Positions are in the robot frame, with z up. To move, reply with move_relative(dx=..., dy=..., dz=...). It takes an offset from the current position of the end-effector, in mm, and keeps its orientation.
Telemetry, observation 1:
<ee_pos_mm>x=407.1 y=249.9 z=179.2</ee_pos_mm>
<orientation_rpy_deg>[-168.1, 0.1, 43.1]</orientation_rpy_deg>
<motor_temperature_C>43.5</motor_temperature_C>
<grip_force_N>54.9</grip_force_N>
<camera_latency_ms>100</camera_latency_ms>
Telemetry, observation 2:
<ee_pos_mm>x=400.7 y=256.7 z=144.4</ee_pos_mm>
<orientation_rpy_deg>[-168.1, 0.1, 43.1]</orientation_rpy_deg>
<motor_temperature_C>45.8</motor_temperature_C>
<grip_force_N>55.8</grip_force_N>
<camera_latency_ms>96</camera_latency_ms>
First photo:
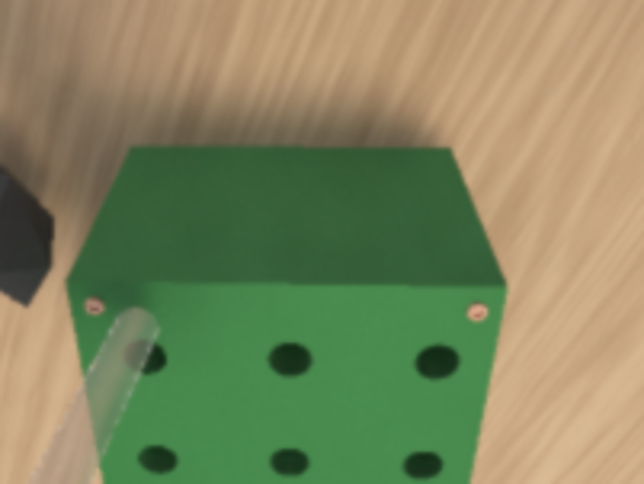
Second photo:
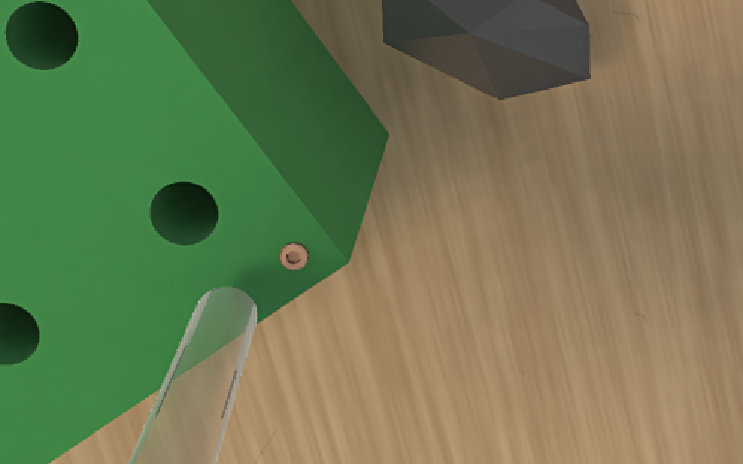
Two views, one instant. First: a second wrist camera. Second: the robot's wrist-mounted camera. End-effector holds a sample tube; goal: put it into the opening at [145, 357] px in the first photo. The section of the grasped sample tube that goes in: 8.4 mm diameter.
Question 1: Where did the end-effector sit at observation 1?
x=407.1 y=249.9 z=179.2
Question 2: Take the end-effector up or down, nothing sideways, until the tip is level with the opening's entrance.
move_relative(dx=0.0, dy=0.0, dz=-6.6)
